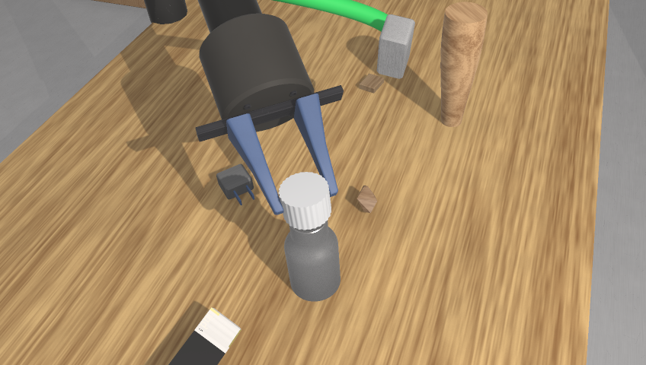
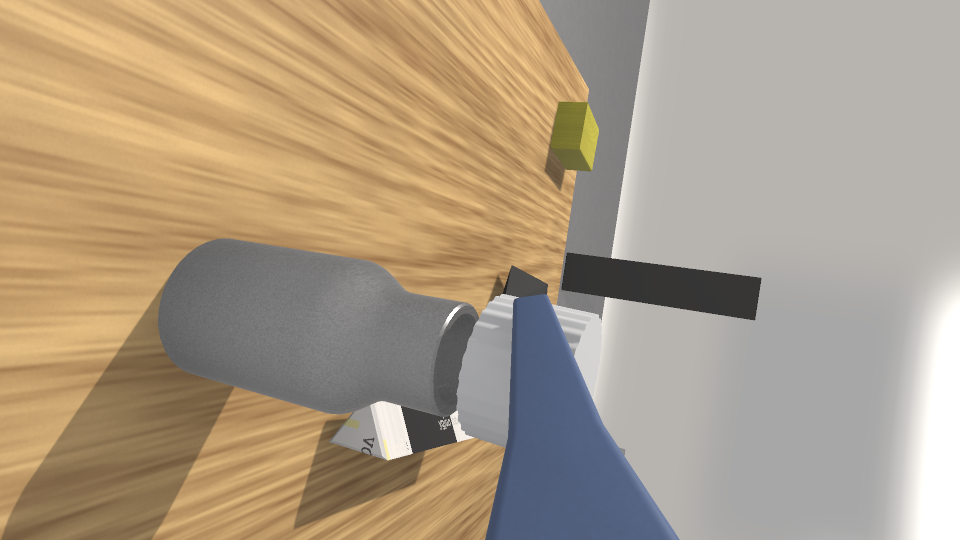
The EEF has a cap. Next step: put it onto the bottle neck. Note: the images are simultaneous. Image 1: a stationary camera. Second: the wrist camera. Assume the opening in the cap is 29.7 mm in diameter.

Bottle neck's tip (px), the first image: [307, 218]
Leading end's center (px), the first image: [307, 211]
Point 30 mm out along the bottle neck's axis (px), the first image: [304, 189]
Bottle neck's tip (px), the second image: [459, 359]
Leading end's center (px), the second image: [489, 364]
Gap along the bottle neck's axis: 8 mm
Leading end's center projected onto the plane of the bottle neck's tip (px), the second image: [460, 357]
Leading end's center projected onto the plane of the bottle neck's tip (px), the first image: [308, 218]
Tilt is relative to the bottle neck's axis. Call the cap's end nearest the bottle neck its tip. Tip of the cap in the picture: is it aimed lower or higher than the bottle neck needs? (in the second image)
higher
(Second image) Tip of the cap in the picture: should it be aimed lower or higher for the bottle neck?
lower
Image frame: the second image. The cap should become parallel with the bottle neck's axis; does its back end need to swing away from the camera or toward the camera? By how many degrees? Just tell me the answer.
0°
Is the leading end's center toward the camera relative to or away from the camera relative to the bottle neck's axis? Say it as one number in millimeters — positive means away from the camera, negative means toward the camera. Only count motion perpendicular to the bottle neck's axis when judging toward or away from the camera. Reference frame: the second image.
0
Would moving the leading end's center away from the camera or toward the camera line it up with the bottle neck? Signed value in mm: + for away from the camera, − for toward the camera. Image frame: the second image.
0
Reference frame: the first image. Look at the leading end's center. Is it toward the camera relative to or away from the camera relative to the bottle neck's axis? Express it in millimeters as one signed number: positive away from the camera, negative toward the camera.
-1
